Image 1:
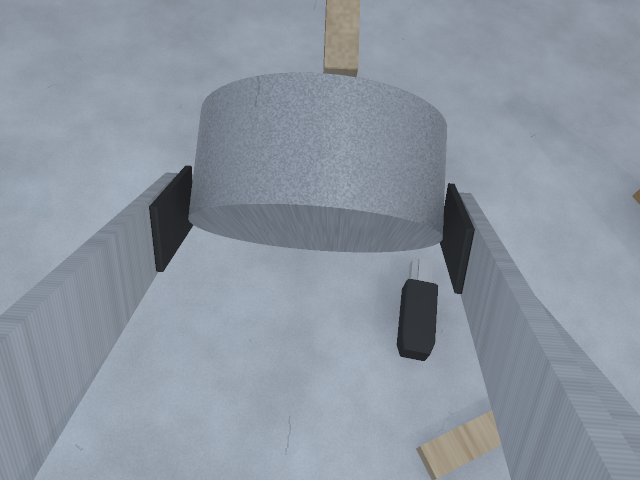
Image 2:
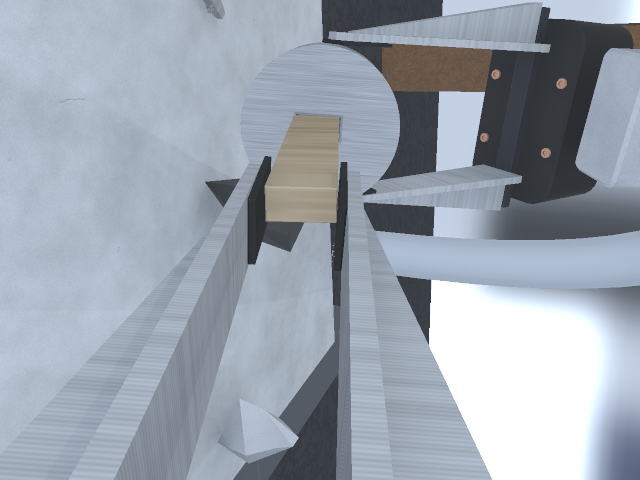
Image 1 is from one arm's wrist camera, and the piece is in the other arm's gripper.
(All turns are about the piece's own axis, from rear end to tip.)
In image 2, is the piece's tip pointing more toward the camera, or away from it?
Away
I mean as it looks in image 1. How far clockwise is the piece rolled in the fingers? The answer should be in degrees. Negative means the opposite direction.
3
